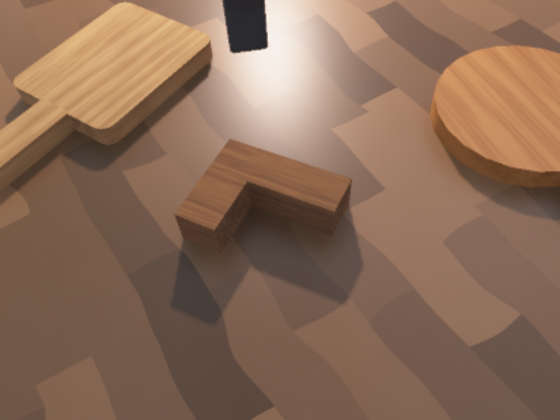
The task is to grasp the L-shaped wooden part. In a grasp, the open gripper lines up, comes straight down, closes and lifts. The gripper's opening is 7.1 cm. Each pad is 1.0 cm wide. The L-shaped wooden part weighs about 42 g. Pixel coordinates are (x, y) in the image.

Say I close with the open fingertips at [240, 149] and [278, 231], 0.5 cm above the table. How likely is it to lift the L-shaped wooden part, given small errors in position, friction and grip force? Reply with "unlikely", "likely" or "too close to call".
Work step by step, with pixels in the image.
Way in: clear.
The fingers overlap it by 1.8 cm from their tips.
Width at the pads: 4.6 cm
Once gripped, the pads press on it about 15° from head-on.
Weight: about 42 g
Center of mass: [259, 193], 1.3 cm horizontally from the middle of where it's gripped
The pads can hold that.
Answer: likely
